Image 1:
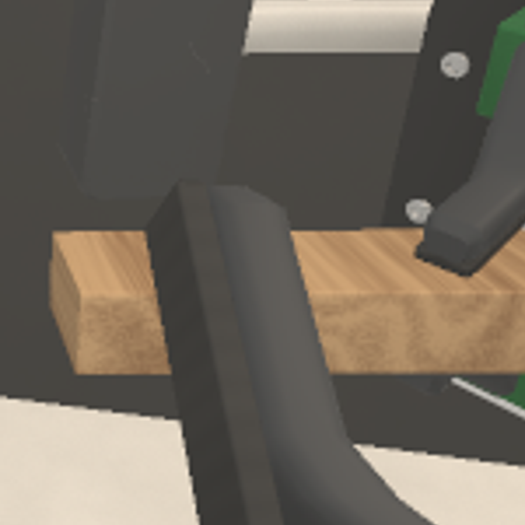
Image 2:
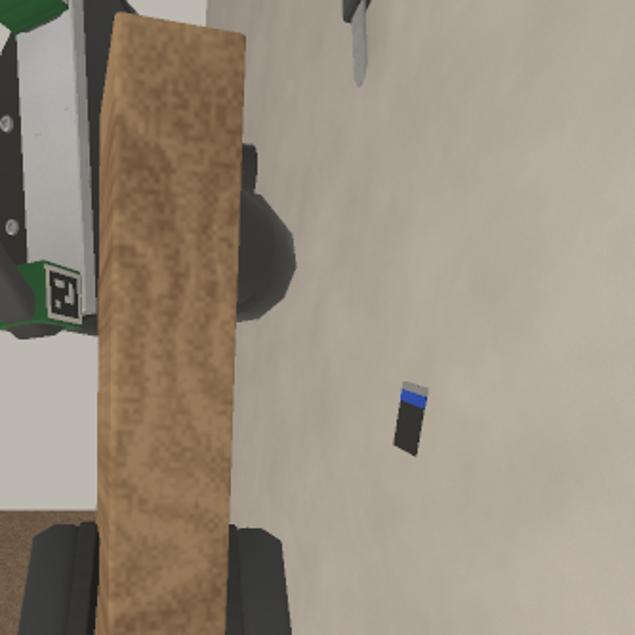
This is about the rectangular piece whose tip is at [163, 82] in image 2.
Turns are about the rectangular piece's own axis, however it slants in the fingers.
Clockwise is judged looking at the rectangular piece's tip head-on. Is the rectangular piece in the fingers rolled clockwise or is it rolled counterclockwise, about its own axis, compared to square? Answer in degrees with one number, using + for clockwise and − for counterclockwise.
-10
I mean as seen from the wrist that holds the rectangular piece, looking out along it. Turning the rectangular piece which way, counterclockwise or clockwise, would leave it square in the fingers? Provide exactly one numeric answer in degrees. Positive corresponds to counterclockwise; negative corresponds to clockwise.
10
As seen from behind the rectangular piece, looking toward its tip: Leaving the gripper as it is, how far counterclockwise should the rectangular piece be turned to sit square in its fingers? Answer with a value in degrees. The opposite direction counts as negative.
10
